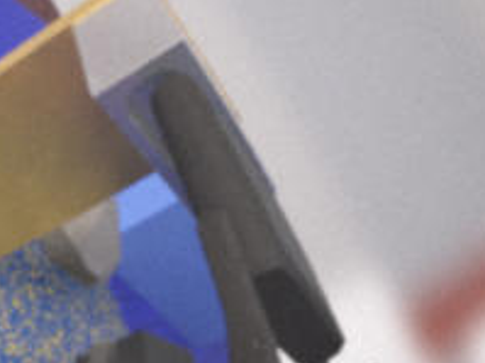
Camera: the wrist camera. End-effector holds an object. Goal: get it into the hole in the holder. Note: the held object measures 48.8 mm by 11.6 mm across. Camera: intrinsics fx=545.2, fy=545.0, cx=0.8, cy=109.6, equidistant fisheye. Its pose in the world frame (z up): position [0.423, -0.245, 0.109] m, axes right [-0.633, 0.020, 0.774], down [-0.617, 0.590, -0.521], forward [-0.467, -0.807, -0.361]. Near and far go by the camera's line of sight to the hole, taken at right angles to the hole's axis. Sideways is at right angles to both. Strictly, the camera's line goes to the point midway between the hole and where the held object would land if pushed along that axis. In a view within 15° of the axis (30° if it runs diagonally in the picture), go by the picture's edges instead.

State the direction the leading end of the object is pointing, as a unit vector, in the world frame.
[-0.02, -1.00, -0.02]
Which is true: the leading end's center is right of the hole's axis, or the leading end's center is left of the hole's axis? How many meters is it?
right, 0.0038 m
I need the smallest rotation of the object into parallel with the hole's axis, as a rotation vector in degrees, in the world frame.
[-1, 0, 1]
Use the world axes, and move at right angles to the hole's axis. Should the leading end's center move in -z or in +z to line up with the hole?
-z
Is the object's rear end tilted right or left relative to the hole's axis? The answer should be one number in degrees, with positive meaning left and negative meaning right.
-1
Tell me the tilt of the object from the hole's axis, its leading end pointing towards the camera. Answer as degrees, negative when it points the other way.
-1
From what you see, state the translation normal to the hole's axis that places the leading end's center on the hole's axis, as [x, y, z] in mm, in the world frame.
[-0.1, 0.0, -3.9]
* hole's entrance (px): (198, 151)
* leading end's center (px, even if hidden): (212, 143)
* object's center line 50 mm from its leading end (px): (292, 315)
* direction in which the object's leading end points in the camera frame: [-0.02, -0.57, 0.82]
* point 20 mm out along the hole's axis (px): (224, 210)
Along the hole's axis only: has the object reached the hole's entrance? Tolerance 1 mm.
yes
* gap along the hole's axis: 0.0004 m
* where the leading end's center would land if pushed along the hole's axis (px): (212, 142)
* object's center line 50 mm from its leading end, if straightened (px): (288, 318)
